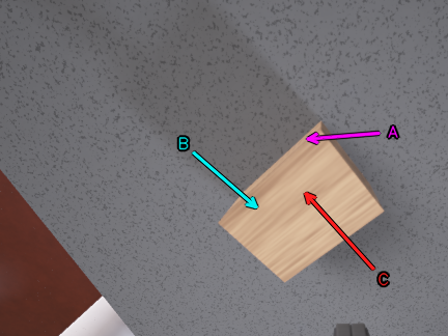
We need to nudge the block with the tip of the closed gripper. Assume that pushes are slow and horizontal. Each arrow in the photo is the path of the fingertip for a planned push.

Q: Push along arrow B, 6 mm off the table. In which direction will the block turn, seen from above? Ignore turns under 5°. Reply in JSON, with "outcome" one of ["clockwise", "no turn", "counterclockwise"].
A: {"outcome": "counterclockwise"}
